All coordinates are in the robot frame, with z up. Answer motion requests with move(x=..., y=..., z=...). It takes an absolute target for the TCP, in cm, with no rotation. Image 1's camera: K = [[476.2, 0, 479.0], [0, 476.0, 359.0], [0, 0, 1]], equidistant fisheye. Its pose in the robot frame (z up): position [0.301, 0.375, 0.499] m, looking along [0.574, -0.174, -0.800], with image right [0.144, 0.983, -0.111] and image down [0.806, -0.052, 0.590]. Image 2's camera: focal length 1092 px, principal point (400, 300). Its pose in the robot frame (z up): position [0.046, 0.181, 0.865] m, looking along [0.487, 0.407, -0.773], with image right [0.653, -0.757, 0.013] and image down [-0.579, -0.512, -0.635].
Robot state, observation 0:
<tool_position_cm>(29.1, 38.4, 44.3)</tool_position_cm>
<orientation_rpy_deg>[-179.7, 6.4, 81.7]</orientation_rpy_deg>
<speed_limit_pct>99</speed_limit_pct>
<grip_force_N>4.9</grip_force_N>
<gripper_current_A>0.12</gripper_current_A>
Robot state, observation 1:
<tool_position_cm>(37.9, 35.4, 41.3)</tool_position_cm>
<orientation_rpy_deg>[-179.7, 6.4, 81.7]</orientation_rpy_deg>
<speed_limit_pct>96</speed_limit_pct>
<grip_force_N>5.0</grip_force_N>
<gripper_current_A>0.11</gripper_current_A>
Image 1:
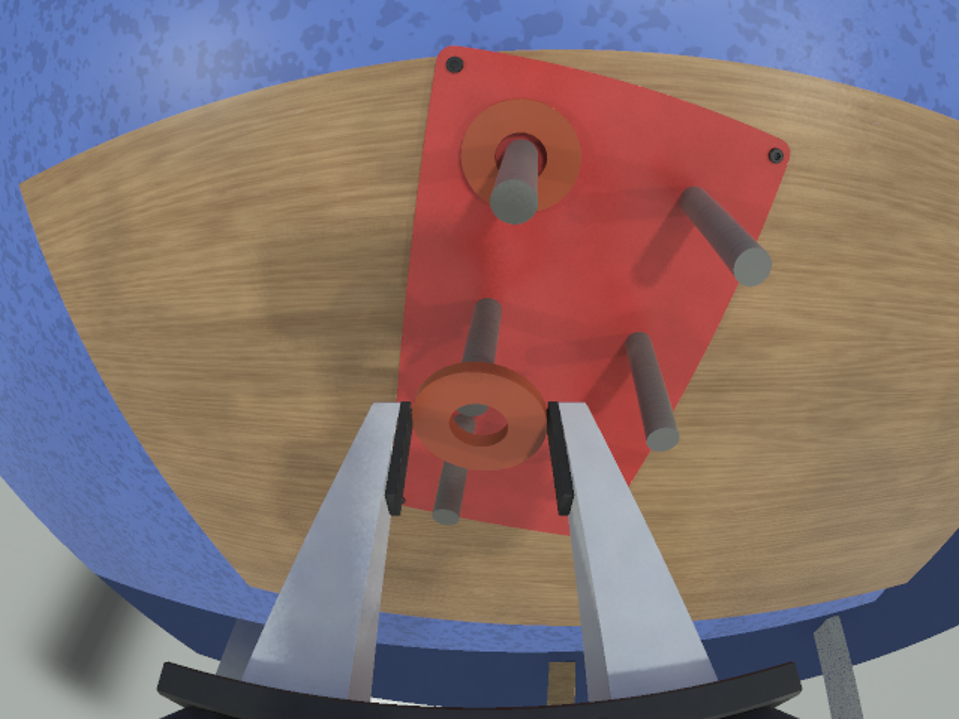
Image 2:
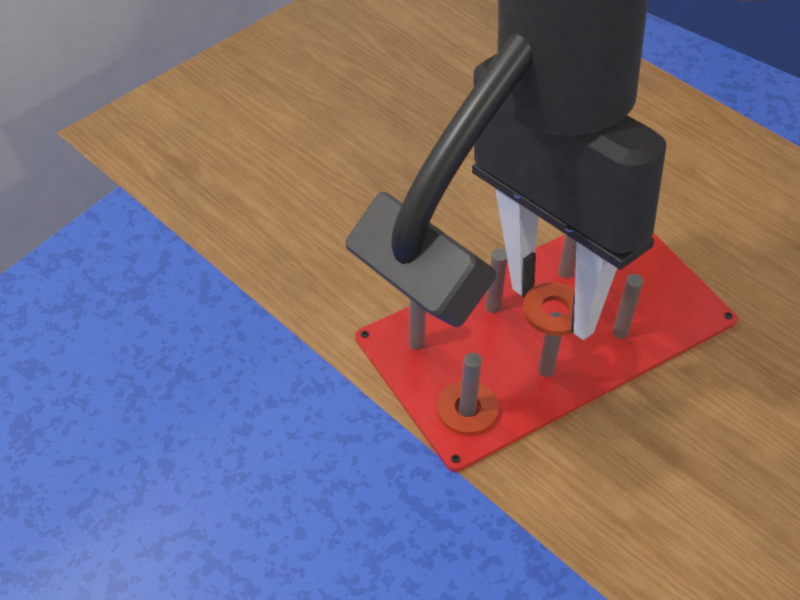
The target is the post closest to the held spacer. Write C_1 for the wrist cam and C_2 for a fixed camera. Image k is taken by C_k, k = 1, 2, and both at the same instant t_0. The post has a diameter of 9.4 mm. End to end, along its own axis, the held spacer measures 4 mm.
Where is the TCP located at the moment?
(37.9, 35.4, 41.3)

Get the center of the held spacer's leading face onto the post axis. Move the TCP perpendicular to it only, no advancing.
move(x=37.8, y=35.1, z=41.3)

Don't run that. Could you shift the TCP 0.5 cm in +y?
move(x=37.9, y=35.9, z=41.3)
